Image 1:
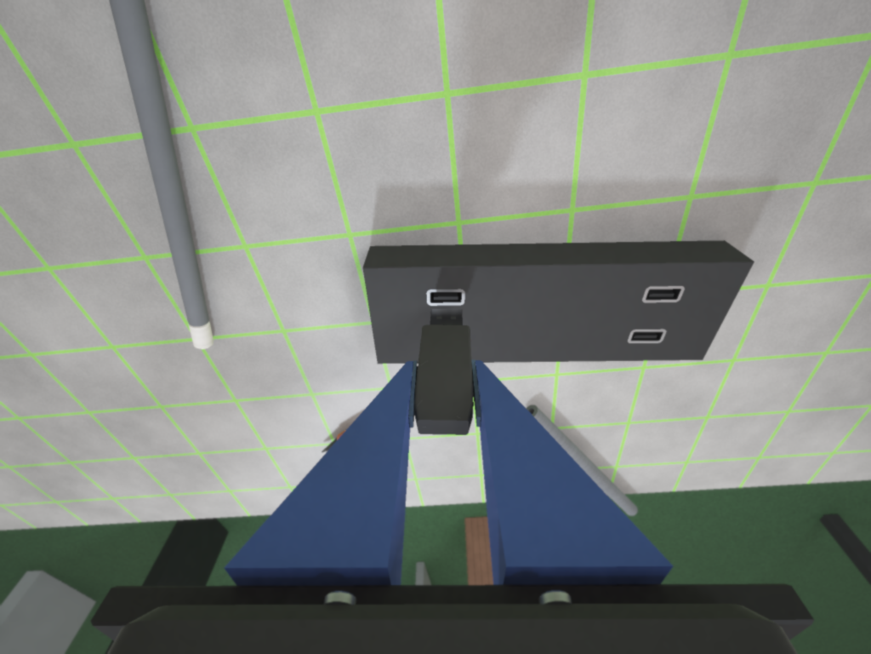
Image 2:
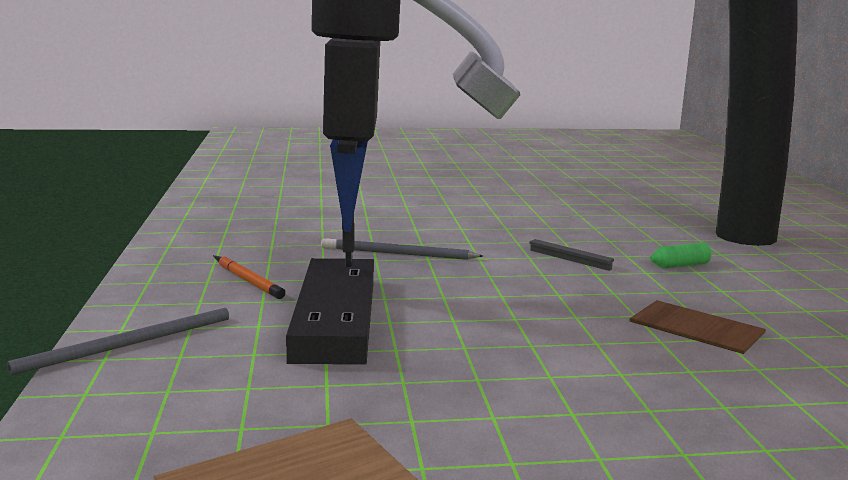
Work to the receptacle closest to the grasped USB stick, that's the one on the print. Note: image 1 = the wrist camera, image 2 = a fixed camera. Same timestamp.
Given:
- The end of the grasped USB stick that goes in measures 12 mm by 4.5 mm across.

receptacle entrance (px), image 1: [445, 297]
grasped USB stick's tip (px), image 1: [446, 313]
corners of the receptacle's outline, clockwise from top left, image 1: [429, 292], [461, 291], [461, 302], [430, 303]
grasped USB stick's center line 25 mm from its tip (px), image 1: [445, 357]
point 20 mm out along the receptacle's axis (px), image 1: [446, 328]
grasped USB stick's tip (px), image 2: [349, 264]
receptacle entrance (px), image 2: [354, 272]
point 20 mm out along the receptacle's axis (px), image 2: [354, 246]
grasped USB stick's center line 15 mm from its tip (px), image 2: [348, 245]
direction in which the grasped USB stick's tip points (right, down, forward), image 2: [-0.01, 0.96, 0.26]
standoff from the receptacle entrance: 0.0057 m
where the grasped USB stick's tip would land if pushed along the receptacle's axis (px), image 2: [349, 272]
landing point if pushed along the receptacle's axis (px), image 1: [446, 305]

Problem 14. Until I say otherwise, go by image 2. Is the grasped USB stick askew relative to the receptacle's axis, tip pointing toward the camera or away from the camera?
toward

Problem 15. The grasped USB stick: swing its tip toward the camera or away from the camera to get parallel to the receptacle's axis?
away

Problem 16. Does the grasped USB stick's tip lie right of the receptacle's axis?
no

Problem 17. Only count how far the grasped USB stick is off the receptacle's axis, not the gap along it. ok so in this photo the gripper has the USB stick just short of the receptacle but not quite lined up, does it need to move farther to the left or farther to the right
farther to the right
